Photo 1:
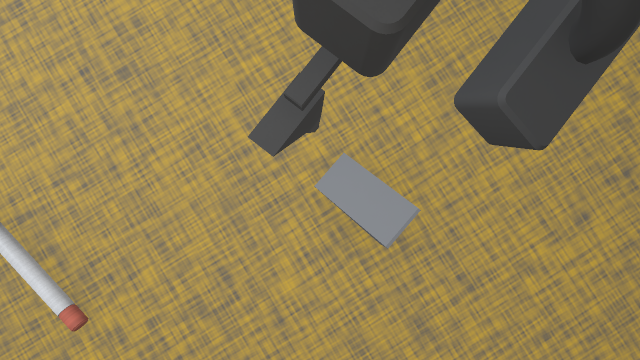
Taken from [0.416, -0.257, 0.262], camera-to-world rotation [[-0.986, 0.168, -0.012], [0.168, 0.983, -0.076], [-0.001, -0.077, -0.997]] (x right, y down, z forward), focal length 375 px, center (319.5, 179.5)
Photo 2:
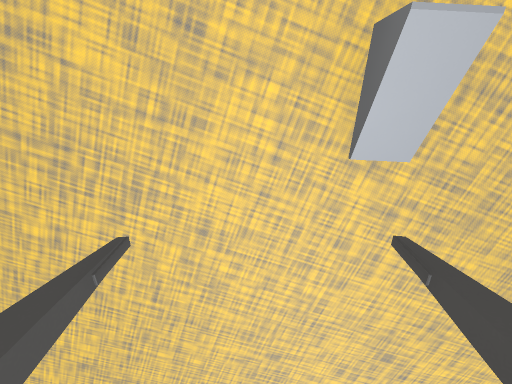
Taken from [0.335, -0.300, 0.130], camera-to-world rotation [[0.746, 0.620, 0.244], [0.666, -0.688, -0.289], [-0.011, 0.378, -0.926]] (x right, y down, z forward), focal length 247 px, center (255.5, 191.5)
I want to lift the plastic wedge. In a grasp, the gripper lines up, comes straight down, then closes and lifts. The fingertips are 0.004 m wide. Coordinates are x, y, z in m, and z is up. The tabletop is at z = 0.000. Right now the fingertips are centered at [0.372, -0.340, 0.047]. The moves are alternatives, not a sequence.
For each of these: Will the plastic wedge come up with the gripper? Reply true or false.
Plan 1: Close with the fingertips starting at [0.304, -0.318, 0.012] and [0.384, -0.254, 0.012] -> false
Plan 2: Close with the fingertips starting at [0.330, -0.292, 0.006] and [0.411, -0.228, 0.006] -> true
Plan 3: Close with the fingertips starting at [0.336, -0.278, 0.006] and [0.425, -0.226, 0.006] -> true
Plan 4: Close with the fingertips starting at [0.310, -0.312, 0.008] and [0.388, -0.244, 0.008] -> false
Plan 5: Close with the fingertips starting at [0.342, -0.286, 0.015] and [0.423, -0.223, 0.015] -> true
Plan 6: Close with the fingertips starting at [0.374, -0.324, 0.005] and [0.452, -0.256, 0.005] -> false
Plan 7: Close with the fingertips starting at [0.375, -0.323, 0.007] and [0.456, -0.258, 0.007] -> false
